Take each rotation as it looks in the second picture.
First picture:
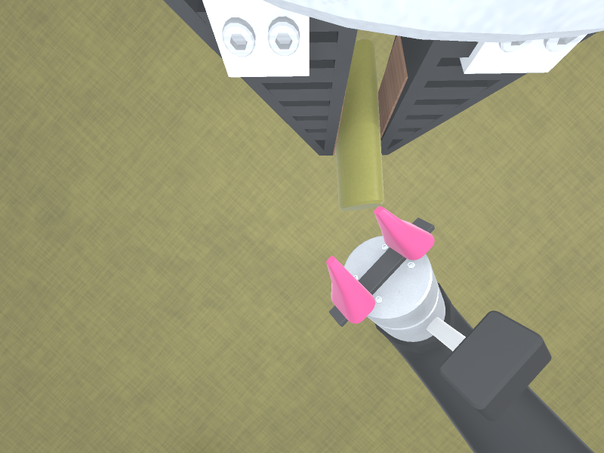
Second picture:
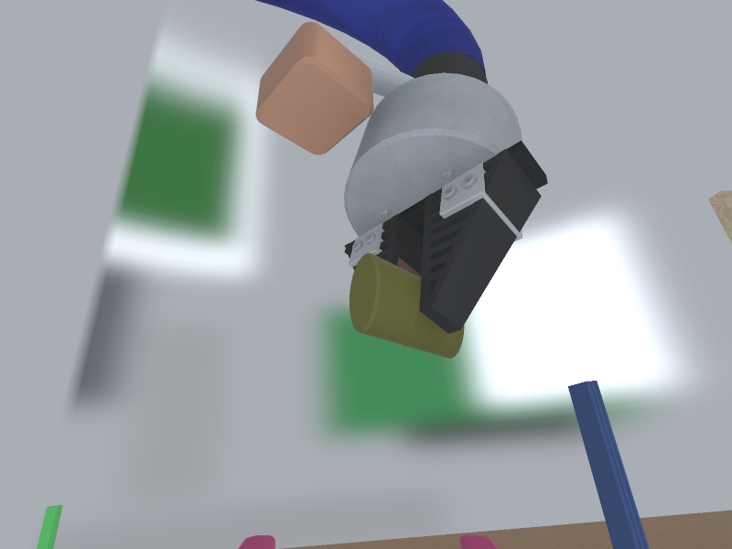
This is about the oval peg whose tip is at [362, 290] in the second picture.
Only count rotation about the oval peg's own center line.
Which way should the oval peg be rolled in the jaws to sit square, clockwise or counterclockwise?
Counterclockwise

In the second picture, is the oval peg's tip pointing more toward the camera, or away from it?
Toward
